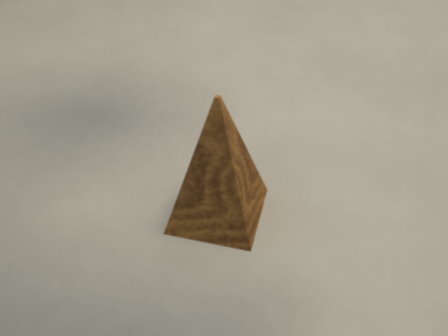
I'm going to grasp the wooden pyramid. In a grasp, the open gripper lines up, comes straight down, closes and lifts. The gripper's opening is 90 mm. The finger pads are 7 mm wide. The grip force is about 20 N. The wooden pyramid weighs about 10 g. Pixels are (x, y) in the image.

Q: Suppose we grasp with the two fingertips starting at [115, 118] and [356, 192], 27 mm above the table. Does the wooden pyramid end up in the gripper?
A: Yes.
